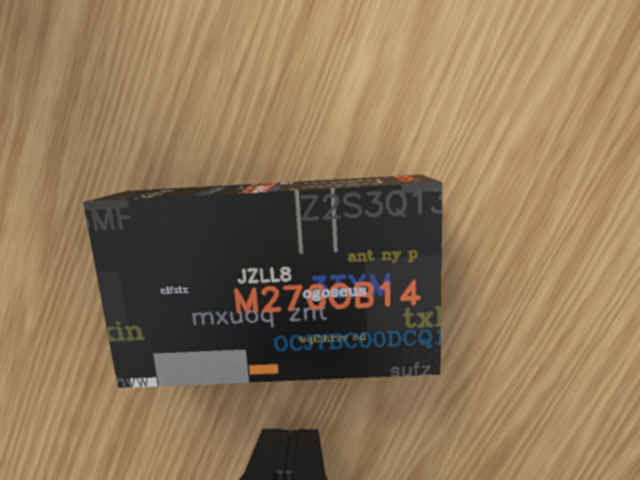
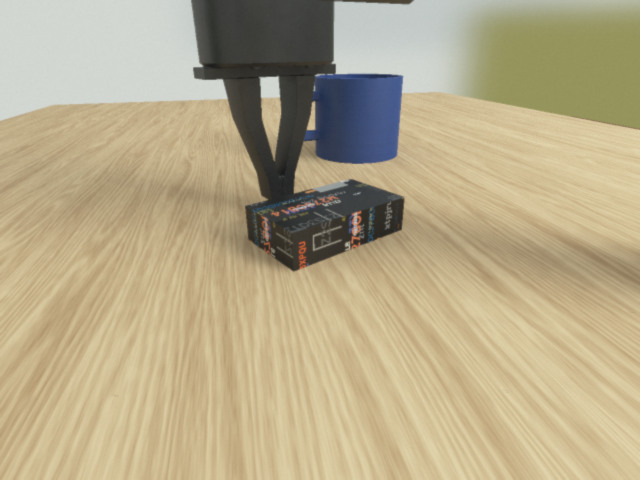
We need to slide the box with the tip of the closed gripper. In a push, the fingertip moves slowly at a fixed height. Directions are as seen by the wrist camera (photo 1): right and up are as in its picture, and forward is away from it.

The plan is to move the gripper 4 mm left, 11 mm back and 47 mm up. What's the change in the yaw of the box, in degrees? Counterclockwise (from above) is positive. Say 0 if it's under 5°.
0

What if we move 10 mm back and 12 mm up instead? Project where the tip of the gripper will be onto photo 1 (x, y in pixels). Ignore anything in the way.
(288, 426)
